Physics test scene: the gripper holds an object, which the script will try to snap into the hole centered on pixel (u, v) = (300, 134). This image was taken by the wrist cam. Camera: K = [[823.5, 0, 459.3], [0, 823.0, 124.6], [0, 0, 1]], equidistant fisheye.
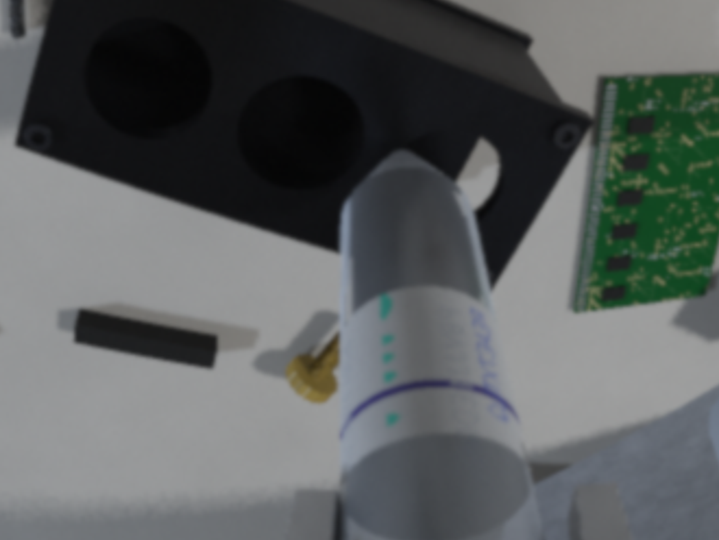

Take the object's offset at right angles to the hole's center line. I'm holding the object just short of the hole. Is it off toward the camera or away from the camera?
It's off away from the camera.
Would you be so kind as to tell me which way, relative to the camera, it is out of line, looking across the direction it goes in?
Away from the camera
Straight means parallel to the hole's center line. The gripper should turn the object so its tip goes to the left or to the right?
So the tip goes to the left.
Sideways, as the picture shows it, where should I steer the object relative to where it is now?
Further left
